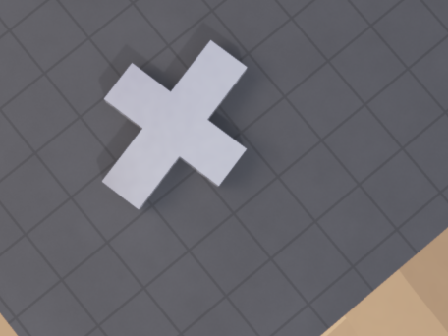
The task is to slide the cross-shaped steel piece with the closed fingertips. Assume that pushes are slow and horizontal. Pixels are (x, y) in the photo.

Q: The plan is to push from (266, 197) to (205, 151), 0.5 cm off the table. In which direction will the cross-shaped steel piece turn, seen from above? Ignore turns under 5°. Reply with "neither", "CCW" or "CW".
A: neither

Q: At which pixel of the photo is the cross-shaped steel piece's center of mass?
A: (175, 125)
